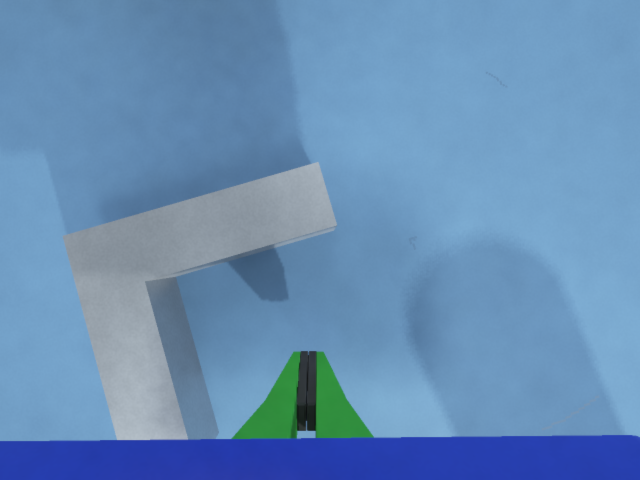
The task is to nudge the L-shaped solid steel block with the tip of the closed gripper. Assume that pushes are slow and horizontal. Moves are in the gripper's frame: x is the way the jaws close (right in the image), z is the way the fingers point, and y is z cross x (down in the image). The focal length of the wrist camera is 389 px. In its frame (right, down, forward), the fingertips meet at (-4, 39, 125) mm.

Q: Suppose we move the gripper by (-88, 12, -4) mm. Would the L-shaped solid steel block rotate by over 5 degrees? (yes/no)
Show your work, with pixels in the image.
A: The push goes from (308, 362) to (34, 405).
In the image, it goes mostly left.
The center of mass is at (188, 291).
The push's line passes below the center of mass.
Pushing left, below the center of mass, turns it clockwise.
Answer: yes
